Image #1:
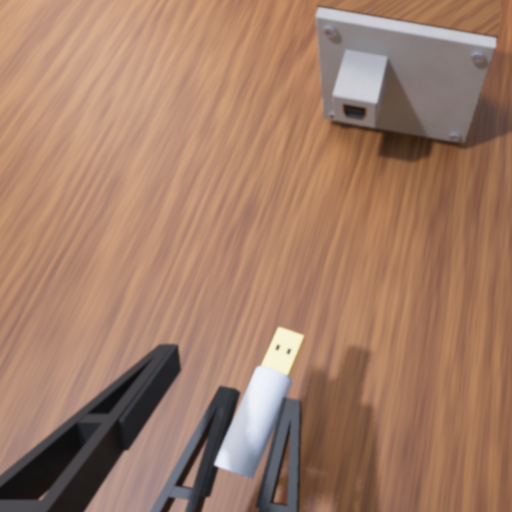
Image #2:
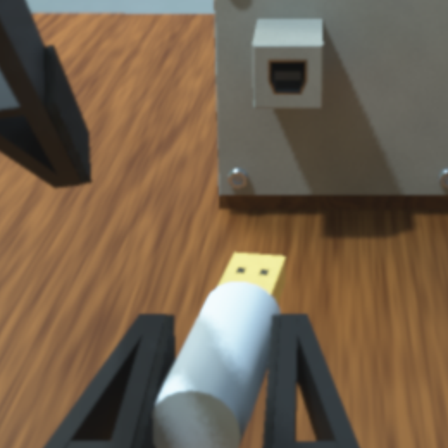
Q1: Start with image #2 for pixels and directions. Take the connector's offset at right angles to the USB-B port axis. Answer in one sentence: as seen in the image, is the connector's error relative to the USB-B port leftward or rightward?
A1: Its error is leftward.
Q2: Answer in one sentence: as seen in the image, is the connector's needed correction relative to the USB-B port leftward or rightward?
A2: Its needed correction is rightward.
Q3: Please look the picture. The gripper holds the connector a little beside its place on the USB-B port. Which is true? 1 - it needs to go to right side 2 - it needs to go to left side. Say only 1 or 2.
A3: 1
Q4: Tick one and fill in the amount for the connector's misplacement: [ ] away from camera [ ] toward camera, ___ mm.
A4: Away from camera, 3.9 mm
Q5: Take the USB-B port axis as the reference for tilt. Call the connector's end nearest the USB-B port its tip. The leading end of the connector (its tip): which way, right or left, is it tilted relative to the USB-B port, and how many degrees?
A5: Right, 9°
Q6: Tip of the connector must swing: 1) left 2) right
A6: 1
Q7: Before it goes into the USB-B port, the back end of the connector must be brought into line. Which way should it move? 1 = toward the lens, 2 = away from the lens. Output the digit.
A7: 2
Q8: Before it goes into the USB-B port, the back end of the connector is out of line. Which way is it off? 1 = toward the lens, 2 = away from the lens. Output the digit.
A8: 1
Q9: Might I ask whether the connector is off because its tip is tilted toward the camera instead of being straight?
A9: No
